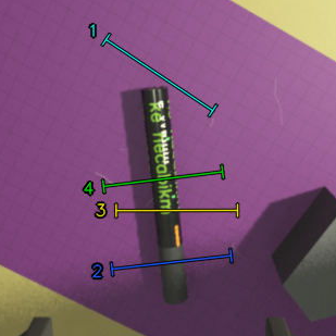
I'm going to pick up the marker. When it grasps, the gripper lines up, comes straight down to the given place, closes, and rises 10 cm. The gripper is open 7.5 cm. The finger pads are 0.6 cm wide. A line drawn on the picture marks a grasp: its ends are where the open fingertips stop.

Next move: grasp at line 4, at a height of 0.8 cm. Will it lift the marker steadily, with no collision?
Yes
